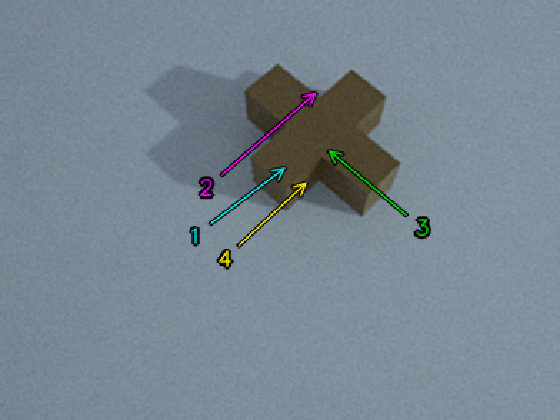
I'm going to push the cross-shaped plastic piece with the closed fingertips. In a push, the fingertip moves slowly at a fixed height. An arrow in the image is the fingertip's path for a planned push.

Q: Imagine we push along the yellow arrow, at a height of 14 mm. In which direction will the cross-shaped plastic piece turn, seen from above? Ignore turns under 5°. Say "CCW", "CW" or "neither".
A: CCW
